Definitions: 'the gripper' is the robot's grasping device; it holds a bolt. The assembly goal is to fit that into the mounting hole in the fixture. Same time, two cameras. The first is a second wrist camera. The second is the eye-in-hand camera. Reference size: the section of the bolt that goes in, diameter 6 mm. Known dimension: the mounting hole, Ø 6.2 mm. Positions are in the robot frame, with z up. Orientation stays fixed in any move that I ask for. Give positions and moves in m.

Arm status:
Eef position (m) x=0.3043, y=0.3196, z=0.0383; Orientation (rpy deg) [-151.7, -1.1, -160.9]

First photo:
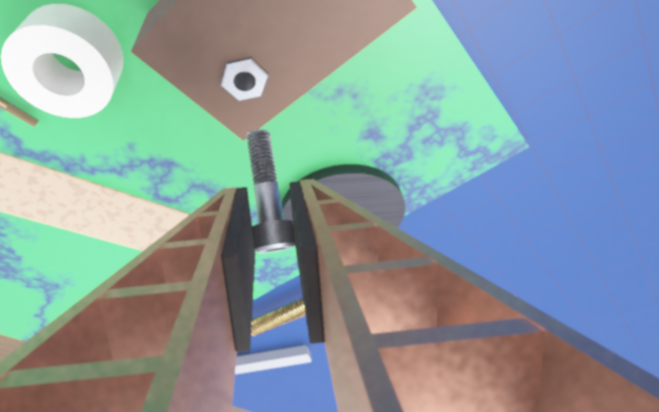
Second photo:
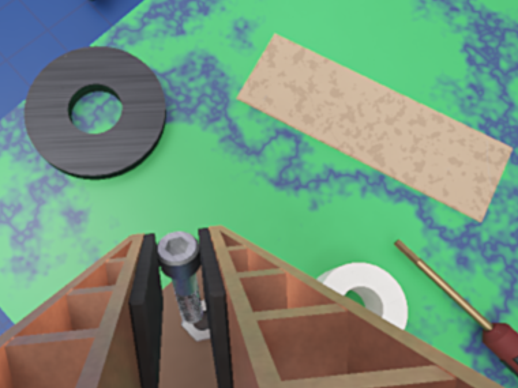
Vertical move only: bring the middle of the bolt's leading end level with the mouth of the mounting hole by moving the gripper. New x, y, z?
x=0.3043, y=0.3196, z=0.0176

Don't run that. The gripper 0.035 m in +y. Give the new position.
x=0.3043, y=0.3546, z=0.0383
